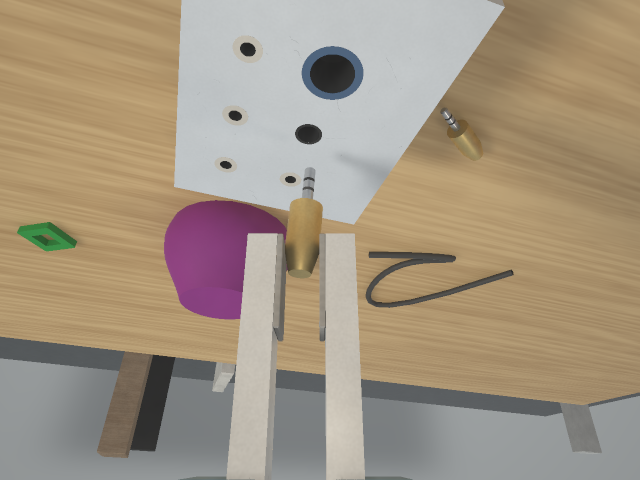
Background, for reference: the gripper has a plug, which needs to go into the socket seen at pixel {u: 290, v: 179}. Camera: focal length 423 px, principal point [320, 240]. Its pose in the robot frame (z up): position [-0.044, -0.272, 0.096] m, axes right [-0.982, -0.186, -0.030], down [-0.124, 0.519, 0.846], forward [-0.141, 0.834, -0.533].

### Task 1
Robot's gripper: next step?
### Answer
Tilt the plug's tail end 6° toward the camera, pivoting on its tip. Move the plug 6.4 mm left and 16.9 mm away from the camera. Then slide it straight in.
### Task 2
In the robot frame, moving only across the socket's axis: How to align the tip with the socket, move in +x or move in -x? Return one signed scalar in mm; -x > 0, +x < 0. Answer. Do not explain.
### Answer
-4.7
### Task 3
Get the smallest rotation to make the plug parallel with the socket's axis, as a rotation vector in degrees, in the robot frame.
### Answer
[6, -1, 0]
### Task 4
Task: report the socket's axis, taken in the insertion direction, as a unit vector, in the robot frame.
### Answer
[0.00, 0.00, -1.00]
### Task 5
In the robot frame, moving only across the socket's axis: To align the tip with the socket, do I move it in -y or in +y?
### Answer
+y
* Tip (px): [310, 169]
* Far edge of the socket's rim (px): [290, 183]
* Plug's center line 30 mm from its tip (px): [301, 254]
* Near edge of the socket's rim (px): [290, 175]
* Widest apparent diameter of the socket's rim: 11 px
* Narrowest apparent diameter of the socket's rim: 7 px
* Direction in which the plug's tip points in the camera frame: [0.07, -0.89, 0.45]
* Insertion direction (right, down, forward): [0.03, -0.85, 0.53]
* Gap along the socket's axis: 9.4 mm
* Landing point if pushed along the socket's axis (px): [311, 147]
